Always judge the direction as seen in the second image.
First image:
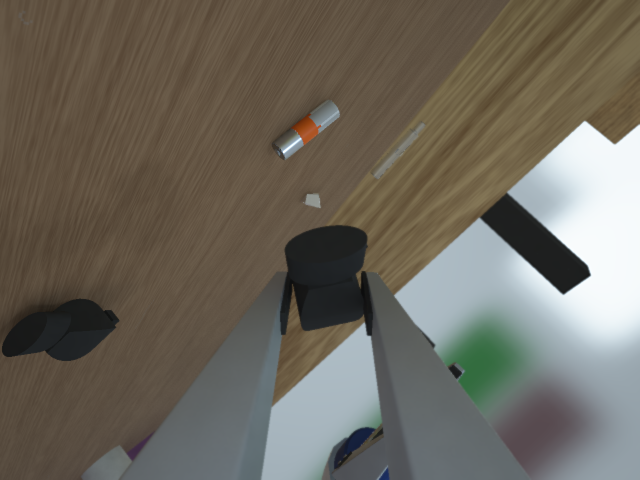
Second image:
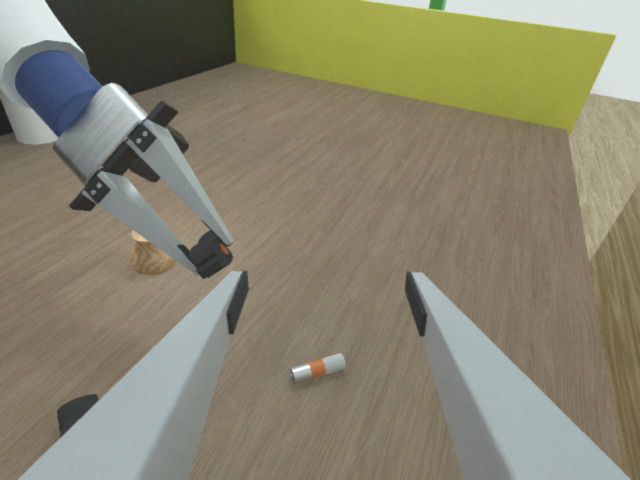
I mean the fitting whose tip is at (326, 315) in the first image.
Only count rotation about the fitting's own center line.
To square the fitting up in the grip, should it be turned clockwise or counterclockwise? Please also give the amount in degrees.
Counterclockwise, 13°

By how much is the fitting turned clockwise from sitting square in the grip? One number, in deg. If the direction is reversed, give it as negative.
13
